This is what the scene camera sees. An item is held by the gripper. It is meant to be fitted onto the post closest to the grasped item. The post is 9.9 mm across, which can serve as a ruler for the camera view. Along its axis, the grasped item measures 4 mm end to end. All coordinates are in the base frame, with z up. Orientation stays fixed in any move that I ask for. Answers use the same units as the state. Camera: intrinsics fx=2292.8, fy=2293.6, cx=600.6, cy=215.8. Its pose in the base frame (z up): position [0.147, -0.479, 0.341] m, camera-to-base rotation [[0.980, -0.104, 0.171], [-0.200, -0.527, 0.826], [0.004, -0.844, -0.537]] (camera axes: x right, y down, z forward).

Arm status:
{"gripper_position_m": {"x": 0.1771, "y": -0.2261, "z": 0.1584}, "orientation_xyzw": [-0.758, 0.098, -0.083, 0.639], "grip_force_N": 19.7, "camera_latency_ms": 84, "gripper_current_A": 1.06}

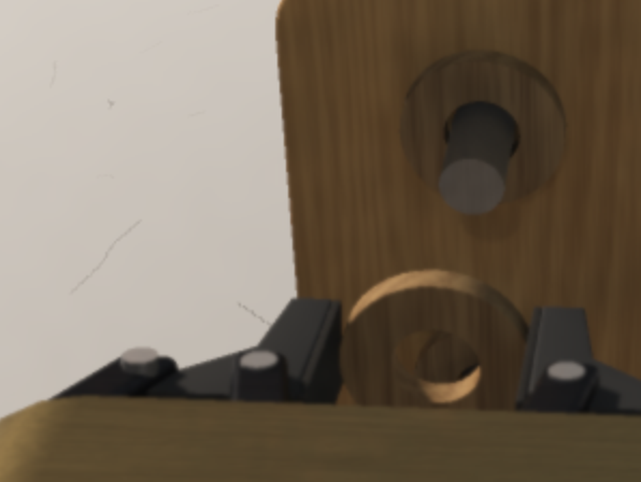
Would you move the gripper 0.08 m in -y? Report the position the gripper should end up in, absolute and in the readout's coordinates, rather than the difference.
{"x": 0.1771, "y": -0.3061, "z": 0.1584}
